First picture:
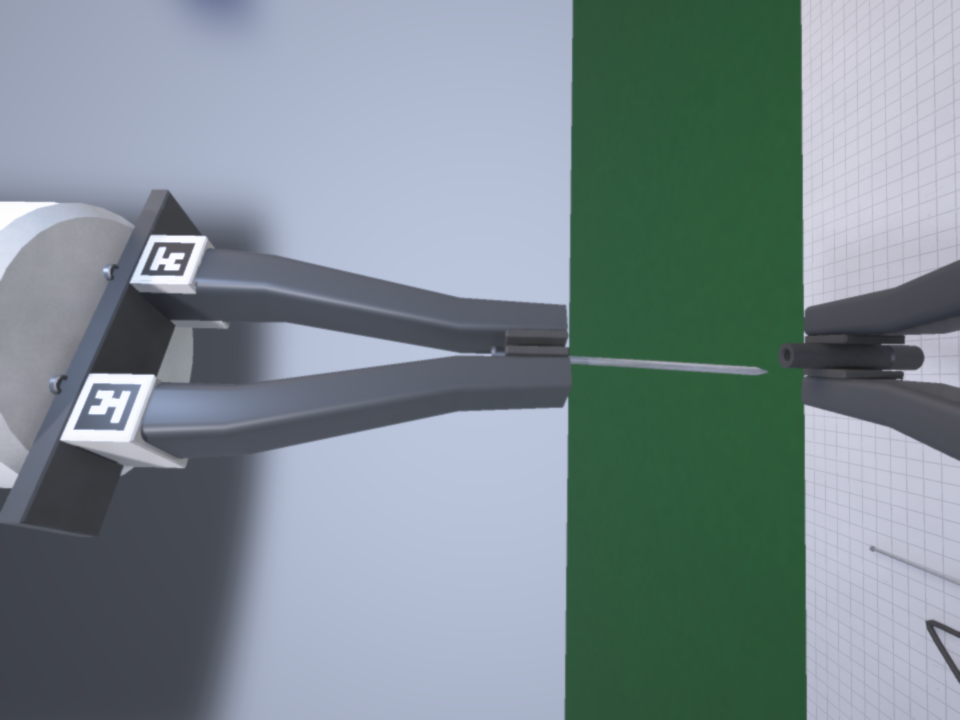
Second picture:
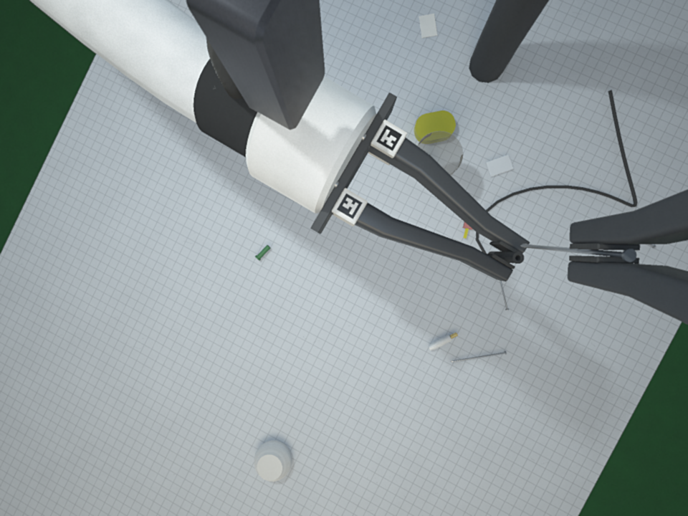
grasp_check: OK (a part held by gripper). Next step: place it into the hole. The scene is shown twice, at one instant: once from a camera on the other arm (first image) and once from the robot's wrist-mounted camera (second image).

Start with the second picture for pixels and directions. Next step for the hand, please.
Swing the part's rear end 3 degrees toward the top of the picture, pivoting on its leading end. Shift the part 7.5 mm toward the bottom of the picture and 4.1 mm to the far side. Then slide it straight in.
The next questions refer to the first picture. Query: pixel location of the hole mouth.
[785, 355]
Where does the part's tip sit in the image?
[767, 371]
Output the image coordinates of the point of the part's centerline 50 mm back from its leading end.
[586, 360]
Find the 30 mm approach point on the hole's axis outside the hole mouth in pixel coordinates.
[682, 353]
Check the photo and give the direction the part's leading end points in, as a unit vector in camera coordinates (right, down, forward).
[1.00, 0.06, -0.04]
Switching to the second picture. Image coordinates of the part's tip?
[520, 245]
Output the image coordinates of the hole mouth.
[518, 257]
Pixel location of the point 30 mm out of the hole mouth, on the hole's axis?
[548, 259]
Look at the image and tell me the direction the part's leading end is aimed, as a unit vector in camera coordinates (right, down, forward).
[-0.01, -0.08, 1.00]
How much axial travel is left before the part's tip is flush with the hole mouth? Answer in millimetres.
9.3 mm
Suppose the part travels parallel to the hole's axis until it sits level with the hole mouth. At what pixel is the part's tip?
[512, 245]
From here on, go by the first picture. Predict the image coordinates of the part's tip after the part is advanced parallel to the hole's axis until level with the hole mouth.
[801, 372]
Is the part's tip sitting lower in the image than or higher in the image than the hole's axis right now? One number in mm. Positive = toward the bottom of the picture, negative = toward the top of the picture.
4.8
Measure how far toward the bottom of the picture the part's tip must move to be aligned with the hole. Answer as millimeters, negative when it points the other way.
-4.8
